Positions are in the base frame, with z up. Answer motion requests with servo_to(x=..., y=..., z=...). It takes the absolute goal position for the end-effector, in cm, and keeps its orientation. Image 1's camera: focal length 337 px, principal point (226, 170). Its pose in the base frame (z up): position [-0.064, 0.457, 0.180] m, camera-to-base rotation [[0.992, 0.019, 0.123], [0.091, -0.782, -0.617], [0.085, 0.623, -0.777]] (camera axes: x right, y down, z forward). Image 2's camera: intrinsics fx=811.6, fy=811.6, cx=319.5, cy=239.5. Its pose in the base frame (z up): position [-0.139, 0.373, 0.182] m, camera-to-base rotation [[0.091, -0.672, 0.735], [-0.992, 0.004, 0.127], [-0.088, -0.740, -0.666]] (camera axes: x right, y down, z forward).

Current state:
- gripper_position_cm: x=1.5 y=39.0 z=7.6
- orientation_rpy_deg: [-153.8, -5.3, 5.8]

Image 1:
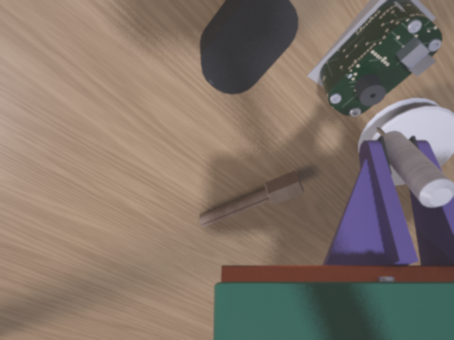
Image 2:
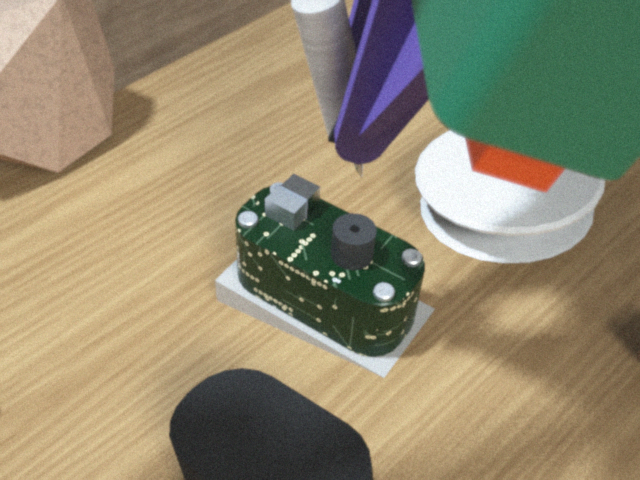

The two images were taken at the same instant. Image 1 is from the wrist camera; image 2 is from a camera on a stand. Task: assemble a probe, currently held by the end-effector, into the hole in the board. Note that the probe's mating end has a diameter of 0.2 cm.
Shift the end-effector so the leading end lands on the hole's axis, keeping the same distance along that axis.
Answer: servo_to(x=2.1, y=39.0, z=7.6)
